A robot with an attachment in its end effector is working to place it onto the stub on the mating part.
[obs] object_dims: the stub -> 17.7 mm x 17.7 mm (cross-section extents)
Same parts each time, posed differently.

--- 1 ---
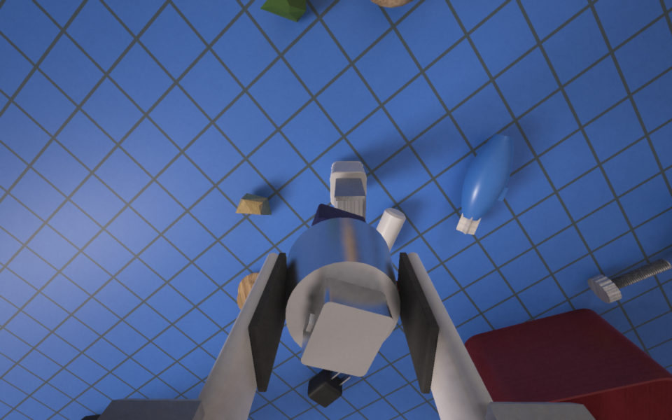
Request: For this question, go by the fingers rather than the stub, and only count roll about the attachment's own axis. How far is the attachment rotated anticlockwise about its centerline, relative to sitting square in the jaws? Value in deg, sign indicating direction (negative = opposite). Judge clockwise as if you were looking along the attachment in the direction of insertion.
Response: -21

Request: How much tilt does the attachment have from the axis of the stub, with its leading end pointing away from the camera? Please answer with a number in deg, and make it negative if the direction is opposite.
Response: -1

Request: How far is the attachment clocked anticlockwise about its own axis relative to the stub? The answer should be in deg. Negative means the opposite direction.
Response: -21

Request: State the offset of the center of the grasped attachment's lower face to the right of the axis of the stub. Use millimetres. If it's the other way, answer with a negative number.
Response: -8.1

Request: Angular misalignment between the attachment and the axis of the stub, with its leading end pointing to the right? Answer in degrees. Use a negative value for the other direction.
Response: -4

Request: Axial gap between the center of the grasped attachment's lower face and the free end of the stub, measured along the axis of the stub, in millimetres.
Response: 25.0 mm

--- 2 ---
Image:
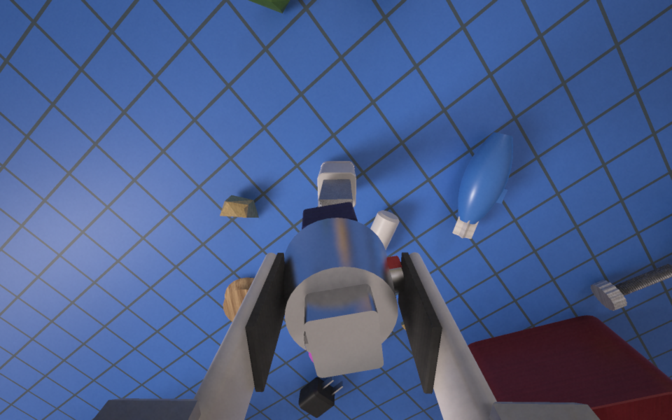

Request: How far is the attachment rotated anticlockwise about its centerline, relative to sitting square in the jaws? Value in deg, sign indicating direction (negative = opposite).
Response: 8

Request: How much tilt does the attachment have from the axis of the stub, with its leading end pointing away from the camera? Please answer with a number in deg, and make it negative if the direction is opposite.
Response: -4

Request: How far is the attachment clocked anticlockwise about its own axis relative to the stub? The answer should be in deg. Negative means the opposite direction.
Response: 8

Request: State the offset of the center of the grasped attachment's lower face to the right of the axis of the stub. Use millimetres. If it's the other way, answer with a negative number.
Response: -1.9

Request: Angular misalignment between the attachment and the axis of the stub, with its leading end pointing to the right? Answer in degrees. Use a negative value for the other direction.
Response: -6

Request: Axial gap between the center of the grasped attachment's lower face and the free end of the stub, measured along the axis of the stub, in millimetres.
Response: 12.8 mm

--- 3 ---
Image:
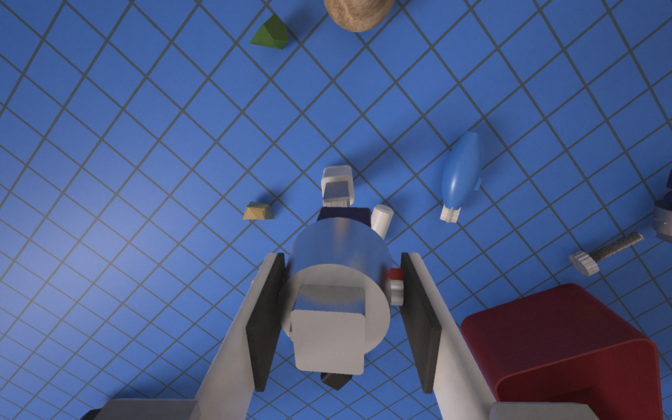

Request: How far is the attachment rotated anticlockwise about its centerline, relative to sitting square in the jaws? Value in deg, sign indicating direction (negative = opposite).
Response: 0

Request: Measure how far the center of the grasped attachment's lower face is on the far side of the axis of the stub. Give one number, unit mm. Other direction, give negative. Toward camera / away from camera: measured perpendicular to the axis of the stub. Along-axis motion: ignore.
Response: -10.8

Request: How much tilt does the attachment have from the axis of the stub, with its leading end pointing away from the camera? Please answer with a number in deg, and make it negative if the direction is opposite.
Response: -2

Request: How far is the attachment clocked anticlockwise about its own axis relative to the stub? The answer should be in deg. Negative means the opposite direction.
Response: -5

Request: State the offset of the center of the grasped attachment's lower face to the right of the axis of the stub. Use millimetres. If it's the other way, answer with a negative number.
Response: 4.8

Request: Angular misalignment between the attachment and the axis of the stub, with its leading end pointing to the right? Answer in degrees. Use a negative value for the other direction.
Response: 5

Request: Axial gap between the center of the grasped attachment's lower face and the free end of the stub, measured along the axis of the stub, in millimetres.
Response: 51.7 mm

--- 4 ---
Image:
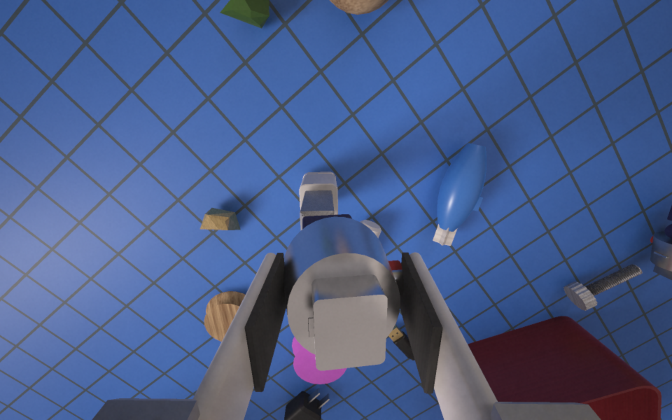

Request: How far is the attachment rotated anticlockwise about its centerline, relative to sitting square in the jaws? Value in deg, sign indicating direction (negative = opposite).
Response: 0

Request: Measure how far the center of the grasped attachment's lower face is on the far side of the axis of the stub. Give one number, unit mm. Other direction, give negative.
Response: -0.2

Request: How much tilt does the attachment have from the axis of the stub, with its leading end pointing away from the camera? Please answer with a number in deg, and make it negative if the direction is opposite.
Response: 2

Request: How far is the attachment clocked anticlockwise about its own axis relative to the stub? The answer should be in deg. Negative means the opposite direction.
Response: 0

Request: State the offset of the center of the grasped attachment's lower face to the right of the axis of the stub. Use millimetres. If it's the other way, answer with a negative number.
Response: 4.9

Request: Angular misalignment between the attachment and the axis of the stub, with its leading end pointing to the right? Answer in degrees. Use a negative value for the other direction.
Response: -4

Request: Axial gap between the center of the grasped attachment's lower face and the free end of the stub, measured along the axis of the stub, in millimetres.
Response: 12.1 mm

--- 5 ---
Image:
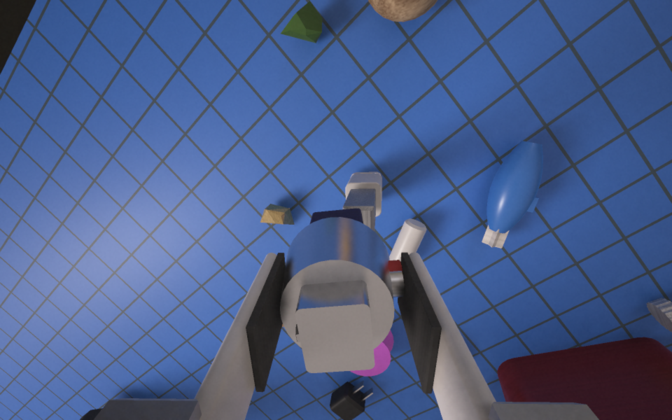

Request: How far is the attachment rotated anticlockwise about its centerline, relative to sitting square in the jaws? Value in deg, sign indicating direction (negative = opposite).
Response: 6

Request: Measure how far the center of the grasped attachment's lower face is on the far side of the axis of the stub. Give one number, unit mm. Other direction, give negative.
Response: -2.3

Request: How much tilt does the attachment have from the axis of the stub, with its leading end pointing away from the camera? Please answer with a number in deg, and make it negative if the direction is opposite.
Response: 0

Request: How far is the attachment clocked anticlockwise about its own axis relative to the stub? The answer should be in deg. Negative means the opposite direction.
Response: 3

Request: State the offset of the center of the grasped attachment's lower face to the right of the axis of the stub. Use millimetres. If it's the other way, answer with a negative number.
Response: -8.1

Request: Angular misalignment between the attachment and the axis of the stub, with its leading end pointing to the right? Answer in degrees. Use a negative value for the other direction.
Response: -8

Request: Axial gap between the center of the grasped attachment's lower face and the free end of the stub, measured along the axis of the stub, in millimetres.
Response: 26.4 mm

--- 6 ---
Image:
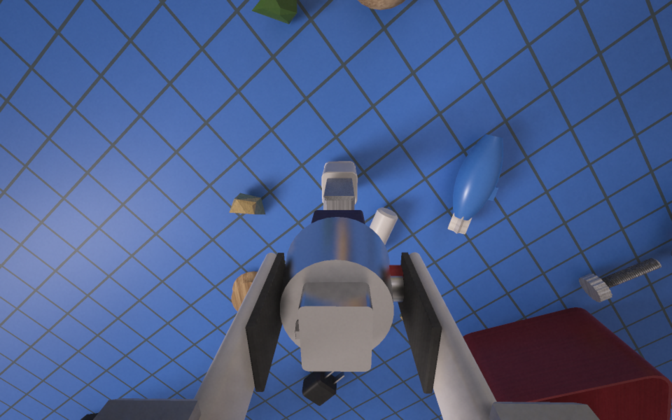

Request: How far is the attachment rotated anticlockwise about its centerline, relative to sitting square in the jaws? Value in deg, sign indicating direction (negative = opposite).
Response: 0

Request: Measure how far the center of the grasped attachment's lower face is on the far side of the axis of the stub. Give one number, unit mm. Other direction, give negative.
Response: 0.0

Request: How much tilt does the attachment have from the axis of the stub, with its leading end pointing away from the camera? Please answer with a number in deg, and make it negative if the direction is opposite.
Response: 0

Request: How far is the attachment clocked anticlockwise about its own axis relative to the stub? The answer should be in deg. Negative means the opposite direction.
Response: 0

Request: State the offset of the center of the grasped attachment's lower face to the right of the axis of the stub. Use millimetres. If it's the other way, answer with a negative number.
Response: 0.0

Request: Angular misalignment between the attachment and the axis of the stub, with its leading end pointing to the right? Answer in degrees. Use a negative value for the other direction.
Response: 0

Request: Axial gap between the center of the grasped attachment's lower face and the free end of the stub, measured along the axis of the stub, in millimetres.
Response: 27.1 mm

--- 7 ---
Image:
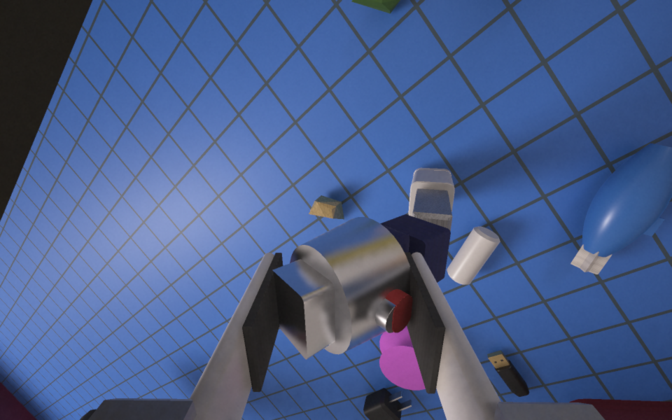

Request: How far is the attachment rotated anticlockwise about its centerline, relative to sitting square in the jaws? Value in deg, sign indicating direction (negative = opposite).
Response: 0

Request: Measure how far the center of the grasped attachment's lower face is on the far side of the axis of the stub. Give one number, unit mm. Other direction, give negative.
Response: -0.3

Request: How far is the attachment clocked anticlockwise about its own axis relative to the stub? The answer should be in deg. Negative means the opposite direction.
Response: 0

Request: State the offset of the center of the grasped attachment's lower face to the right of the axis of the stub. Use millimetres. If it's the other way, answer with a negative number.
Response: -2.7

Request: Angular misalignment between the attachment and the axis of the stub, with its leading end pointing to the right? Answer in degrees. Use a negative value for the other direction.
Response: 33

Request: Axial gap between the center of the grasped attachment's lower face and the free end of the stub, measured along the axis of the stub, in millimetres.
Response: 14.6 mm

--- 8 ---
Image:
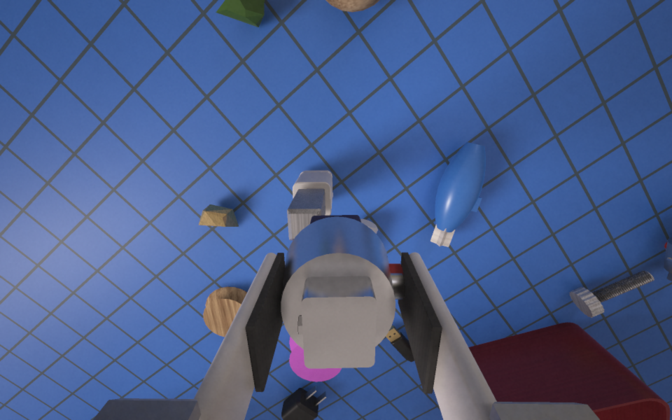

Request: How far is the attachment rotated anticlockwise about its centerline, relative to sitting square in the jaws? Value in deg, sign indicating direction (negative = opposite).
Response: 0

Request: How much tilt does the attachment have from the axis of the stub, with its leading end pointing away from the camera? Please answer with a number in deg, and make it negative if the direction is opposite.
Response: 3

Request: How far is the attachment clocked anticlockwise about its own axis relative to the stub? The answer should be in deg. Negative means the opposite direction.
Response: 0

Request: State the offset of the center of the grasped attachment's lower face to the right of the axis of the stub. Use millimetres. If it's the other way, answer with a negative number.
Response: 16.3

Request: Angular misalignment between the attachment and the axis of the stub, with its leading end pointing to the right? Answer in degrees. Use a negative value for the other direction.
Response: -1

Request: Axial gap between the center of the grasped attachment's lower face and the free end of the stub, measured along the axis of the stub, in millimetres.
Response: 12.3 mm
